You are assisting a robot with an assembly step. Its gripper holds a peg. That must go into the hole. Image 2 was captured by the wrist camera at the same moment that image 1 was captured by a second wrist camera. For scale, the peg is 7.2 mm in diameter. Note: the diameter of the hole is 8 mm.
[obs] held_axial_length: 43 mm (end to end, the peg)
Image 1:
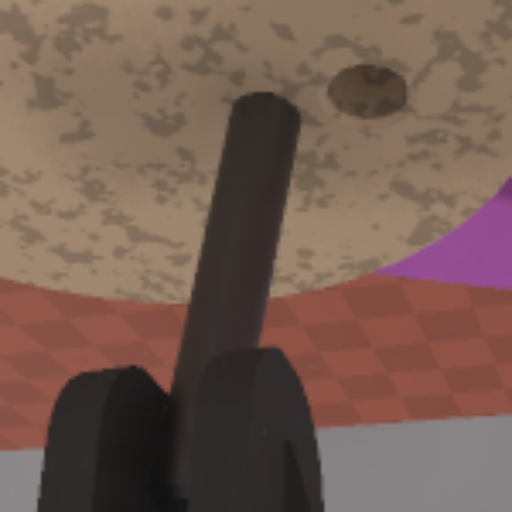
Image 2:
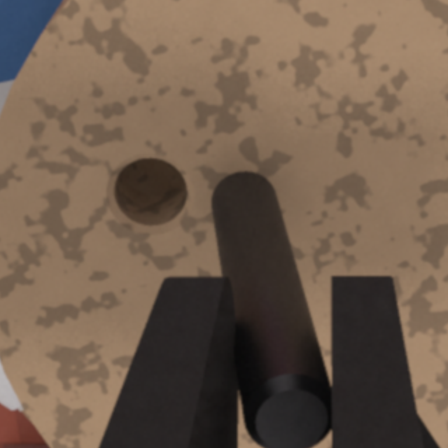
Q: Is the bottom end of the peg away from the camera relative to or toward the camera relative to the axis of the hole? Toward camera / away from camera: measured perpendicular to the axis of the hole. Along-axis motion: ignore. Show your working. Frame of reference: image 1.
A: Image 1: tip at [267, 110], hole at [367, 98]
Image 2: tip at [243, 198], hole at [150, 194]
Let g be the gap along the axis, d the offset away from image 1's camera, and s the offset to the right in image 1
s ≈ -9.8 mm
In image 1 it looks 1.6 mm out along the axis: 0.77 g + 0.64 d + 0.03 s = 1.6
In image 2 it looks -1.4 mm out along the axis: 0.38 g - 0.92 d - 0.09 s = -1.4
Solving: g = 0.3 mm, d = 2.6 mm
So: away
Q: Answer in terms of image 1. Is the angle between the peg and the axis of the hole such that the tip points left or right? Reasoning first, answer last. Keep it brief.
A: Tip at [267, 110]
30 mm back along its center line: [213, 374]
If it were straight, that would be at [239, 376]
The difference has a component of 26.1 px left
At about 10.99 px/mm, that's 26.1 / 10.99 = 2.4 mm
Its rear end leans asin(2.4 / 30) = 5° that way, so its tip points right
So: right
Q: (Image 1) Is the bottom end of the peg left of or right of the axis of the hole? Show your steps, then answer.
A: Tip at [267, 110], hole at [367, 98]
Gap along the axis ≈ 0.4 mm
Pushed straight in, it lands at [268, 107]
Its miss has a component of 98.4 px left
Scale that way ≈ 10.03 px/mm
Offset = 98.4 / 10.03 = 9.8 mm
So: left
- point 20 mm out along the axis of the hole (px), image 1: [355, 272]
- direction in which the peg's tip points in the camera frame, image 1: [0.15, -0.92, 0.37]
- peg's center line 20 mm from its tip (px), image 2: [261, 281]
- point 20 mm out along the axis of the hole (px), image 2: [135, 274]
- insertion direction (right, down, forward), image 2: [-0.03, -0.39, 0.92]
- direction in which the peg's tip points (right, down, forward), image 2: [-0.11, -0.41, 0.91]
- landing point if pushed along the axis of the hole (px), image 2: [243, 197]
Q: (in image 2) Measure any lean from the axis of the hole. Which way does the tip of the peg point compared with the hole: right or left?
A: Left
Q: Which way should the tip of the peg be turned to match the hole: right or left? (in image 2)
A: Right
